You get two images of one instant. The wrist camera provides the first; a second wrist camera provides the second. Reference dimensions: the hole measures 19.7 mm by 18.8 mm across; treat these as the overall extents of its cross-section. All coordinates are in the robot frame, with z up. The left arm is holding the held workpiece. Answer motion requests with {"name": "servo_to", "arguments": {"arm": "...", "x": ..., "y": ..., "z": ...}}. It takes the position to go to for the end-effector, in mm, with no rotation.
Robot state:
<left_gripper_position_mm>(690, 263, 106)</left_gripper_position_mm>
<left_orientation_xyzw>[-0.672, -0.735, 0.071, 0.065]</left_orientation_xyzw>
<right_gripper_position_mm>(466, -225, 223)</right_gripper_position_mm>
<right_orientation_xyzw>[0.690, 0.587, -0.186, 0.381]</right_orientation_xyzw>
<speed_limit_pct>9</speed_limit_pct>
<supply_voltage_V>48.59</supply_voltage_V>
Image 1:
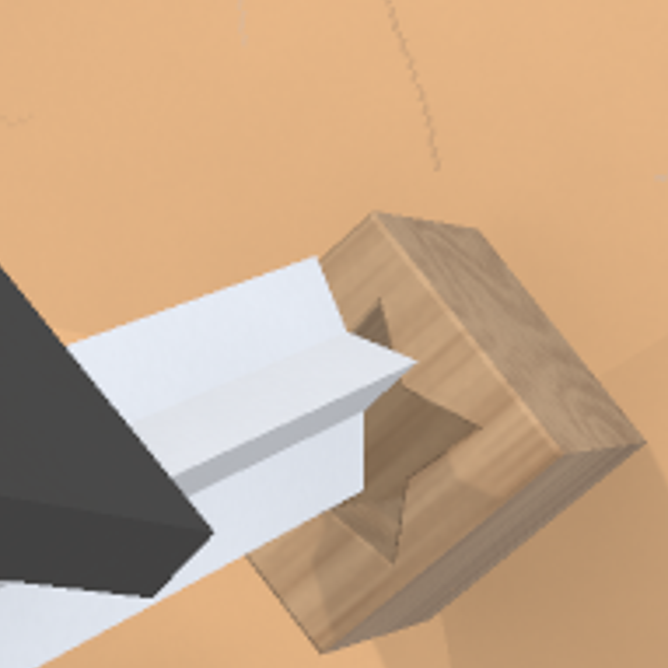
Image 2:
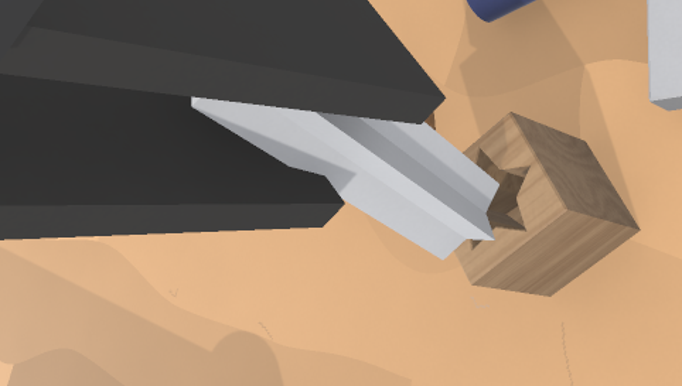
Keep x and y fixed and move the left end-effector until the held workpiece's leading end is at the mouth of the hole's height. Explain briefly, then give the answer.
Now at (690, 263, 106)
Move by (0, 0, -9)
x: 690 + 0 = 690
y: 263 + 0 = 263
z: 106 - 9 = 97
Answer: {"name": "servo_to", "arguments": {"arm": "left", "x": 690, "y": 263, "z": 97}}
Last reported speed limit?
9%
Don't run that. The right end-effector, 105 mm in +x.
{"name": "servo_to", "arguments": {"arm": "right", "x": 571, "y": -225, "z": 223}}
